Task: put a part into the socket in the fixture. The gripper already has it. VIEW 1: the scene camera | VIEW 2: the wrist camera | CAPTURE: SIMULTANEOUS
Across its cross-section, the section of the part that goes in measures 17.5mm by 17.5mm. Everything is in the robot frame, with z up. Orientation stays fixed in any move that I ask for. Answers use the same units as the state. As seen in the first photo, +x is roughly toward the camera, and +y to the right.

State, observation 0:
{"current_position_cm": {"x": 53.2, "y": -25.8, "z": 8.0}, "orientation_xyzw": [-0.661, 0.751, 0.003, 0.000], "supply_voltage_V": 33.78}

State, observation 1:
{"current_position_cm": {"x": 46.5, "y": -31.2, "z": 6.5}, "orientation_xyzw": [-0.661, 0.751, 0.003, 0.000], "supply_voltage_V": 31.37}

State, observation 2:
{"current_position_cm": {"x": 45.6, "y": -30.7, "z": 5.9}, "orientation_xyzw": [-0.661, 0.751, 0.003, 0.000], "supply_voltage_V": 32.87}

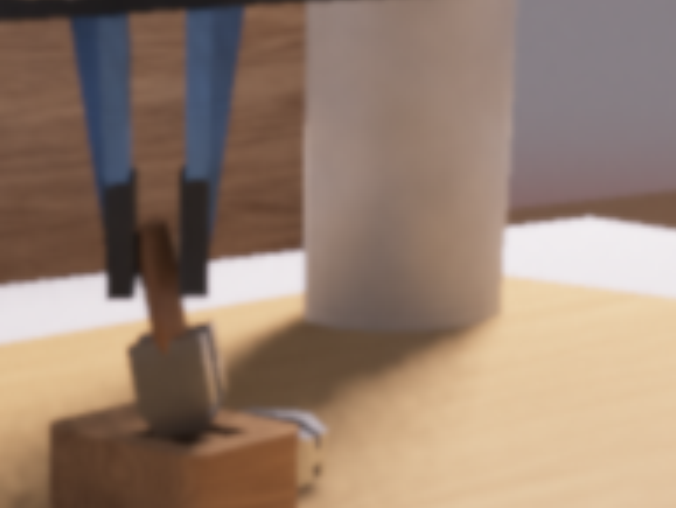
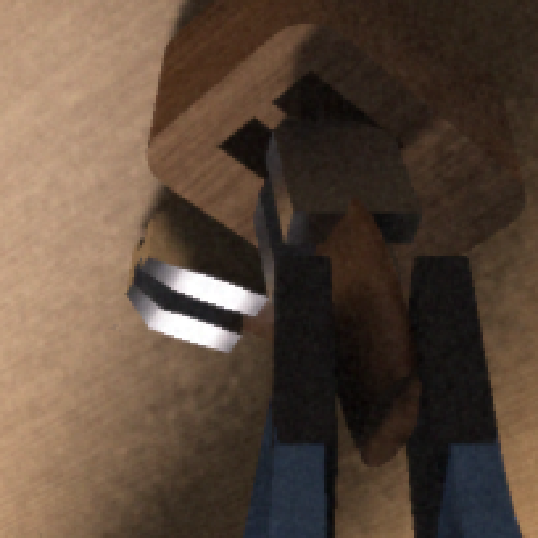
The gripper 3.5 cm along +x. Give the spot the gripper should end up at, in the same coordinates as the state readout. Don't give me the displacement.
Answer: {"x": 49.1, "y": -30.7, "z": 5.9}
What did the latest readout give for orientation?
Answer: [-0.661, 0.751, 0.003, 0.000]
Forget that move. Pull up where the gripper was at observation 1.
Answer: {"x": 46.5, "y": -31.2, "z": 6.5}
